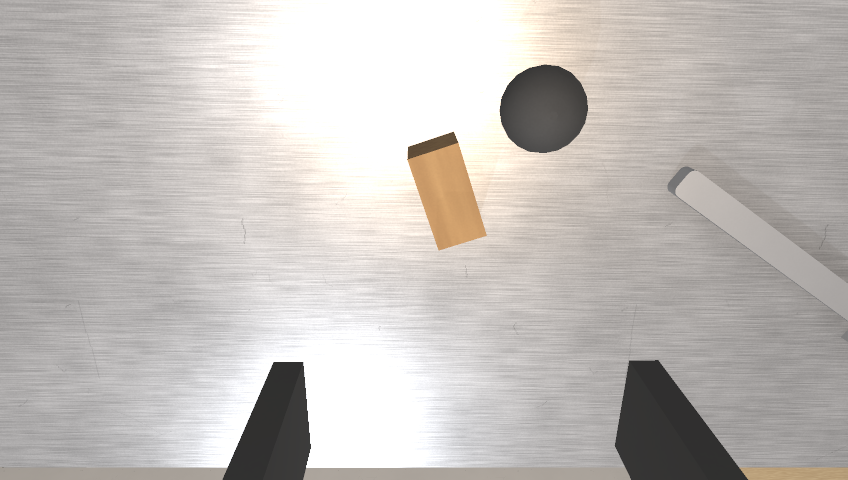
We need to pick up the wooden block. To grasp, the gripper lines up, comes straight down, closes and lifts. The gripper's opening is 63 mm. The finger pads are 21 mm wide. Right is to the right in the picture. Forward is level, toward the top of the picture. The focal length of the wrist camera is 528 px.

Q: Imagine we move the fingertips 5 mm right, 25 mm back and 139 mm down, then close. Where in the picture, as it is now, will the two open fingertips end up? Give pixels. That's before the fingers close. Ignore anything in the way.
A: (379, 252) and (514, 252)

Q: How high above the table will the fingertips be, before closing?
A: 12 mm

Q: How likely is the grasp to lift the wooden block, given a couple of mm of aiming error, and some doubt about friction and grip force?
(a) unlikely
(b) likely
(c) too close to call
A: a

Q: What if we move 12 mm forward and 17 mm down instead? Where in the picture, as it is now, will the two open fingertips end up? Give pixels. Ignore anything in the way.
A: (318, 308) and (598, 307)
